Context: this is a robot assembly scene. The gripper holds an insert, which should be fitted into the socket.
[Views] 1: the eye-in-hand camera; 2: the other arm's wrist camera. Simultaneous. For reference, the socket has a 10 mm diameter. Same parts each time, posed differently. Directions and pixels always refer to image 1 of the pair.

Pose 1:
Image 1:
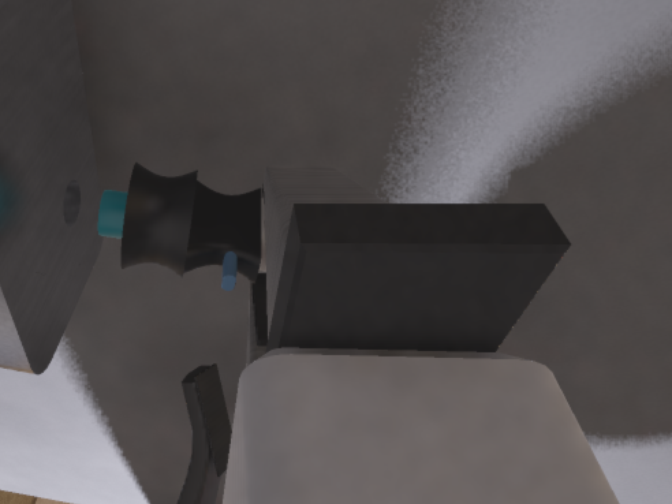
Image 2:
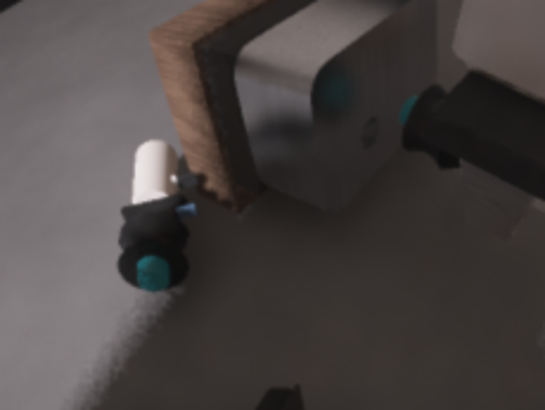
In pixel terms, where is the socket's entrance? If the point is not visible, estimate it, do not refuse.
[72, 203]

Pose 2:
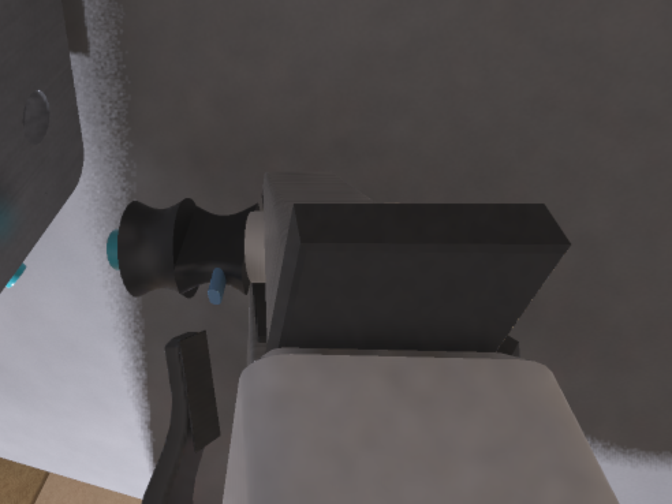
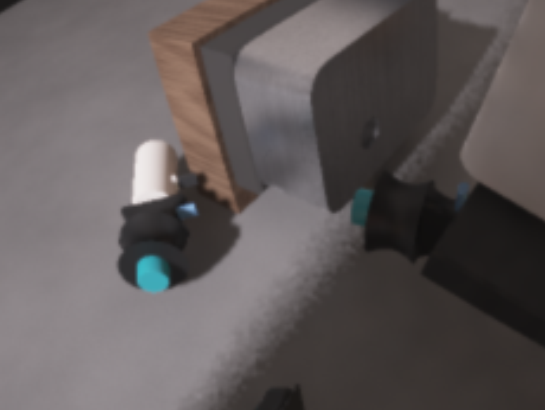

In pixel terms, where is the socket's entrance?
[36, 118]
